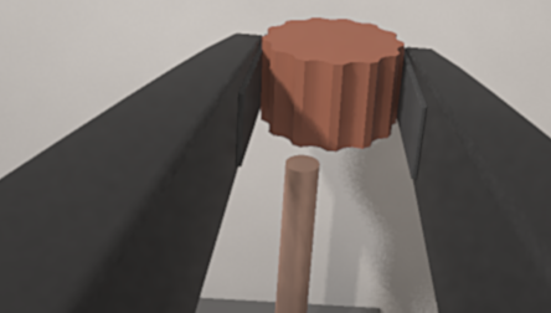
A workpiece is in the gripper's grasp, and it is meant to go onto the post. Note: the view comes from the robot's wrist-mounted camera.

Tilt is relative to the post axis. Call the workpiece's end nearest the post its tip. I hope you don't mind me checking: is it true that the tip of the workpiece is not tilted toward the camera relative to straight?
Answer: Yes
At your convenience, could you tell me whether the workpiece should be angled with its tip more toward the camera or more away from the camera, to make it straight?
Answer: Toward
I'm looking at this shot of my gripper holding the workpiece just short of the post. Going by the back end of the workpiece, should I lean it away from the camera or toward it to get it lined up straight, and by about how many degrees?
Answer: Away from the camera, 3°
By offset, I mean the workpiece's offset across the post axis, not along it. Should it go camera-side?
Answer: No.
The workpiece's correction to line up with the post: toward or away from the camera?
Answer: Away
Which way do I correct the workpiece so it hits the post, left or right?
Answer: left
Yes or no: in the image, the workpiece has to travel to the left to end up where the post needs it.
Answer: Yes
